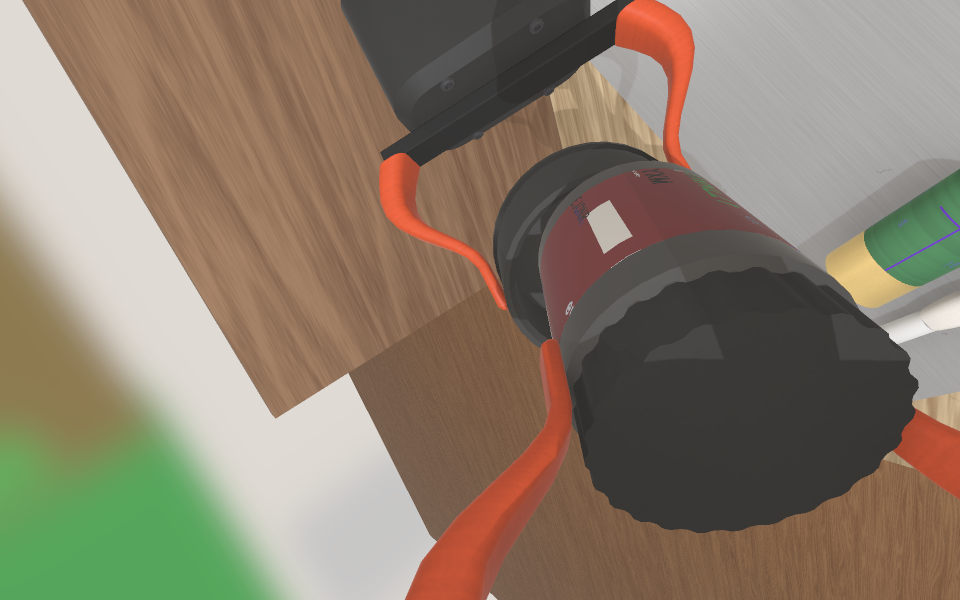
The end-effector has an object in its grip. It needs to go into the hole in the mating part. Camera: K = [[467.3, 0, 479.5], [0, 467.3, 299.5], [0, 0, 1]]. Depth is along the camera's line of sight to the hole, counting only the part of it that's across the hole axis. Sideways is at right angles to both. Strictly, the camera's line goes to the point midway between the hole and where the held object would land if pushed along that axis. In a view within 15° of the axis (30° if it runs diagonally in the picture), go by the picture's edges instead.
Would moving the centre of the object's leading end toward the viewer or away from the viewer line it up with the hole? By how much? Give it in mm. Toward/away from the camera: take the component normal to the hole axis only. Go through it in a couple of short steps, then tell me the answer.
Leading end at [630, 252], hole at [611, 276]
Gap along the axis ≈ 11.2 mm
Pushed straight in, it lands at [619, 237]
Its miss has a component of 27.9 px toward the viewer
Scale that way ≈ 2.67 px/mm
Offset = 27.9 / 2.67 = 10.4 mm
=> away, 10.4 mm

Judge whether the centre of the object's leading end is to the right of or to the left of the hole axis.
right

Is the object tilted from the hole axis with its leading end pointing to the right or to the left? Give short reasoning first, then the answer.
Leading end at [630, 252]
50 mm back along its center line: [693, 358]
If it were straight, that would be at [709, 351]
The difference has a component of 17.4 px to the left
At about 5.16 px/mm, that's 17.4 / 5.16 = 3.4 mm
Its tail end leans asin(3.4 / 50) = 4° that way, so its leading end points to the right
=> right
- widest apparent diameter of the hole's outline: 200 px
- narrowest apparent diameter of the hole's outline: 164 px
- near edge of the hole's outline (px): [558, 204]
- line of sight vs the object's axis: 30°
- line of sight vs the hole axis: 32°
